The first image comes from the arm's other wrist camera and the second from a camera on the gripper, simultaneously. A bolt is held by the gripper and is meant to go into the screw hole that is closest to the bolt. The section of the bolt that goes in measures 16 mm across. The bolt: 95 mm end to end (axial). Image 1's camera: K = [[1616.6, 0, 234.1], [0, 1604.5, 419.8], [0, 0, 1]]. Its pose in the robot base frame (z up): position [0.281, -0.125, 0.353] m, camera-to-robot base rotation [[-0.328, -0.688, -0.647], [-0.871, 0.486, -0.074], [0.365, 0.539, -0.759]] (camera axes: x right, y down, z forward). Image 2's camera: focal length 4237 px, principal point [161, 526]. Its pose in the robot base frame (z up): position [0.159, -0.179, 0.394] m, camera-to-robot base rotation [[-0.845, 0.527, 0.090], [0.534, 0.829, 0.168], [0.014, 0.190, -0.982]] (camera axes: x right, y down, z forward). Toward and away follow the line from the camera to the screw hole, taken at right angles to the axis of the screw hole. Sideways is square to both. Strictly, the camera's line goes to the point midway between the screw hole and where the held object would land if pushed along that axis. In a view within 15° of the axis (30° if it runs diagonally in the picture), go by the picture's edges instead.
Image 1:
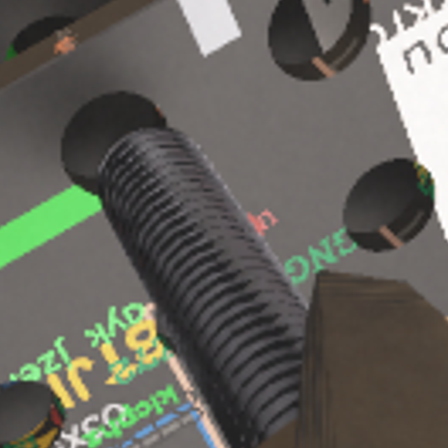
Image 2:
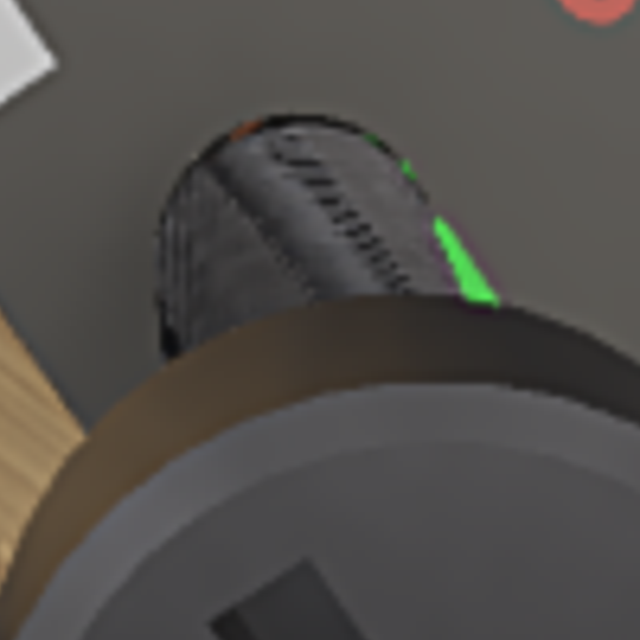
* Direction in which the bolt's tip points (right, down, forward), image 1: [-0.30, -0.54, 0.79]
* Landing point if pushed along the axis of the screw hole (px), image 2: [287, 237]
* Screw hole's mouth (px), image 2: [296, 254]
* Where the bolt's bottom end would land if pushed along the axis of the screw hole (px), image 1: [122, 141]
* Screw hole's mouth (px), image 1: [115, 145]
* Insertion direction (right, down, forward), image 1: [-0.37, -0.54, 0.76]
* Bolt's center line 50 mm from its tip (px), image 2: [350, 494]
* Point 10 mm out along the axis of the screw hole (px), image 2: [304, 277]
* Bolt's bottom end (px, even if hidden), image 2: [296, 263]
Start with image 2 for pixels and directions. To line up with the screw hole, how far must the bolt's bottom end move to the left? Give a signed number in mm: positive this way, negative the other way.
-0.5
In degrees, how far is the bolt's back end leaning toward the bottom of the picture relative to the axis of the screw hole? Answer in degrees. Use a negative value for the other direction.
4
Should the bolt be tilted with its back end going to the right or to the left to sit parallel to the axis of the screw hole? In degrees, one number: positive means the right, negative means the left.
0
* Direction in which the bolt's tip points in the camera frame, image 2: [-0.02, -0.26, 0.97]
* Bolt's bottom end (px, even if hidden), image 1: [150, 177]
